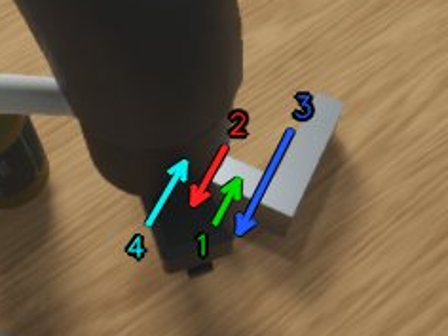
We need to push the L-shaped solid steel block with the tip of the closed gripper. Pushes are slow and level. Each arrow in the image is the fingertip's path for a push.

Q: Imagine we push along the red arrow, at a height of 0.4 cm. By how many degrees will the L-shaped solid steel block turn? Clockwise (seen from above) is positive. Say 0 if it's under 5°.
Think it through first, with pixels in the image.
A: The push goes from [224, 147] to [193, 204].
In the image, it goes mostly down.
The center of mass is at [268, 171]. Projected to the push's height, it's at [266, 180].
The push's line passes left of the center of mass.
Pushing down, left of the center of mass, turns it counterclockwise.
Answer: -28
